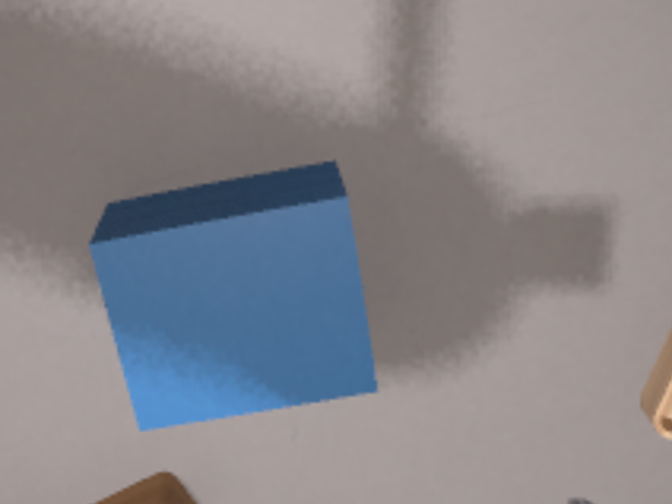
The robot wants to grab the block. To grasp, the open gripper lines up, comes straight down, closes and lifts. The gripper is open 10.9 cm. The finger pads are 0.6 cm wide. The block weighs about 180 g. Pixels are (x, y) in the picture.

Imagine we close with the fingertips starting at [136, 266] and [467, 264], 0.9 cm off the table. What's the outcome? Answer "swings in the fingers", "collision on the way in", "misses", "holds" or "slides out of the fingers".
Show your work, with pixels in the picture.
Way in: a finger hits the block at [115, 312].
Answer: collision on the way in
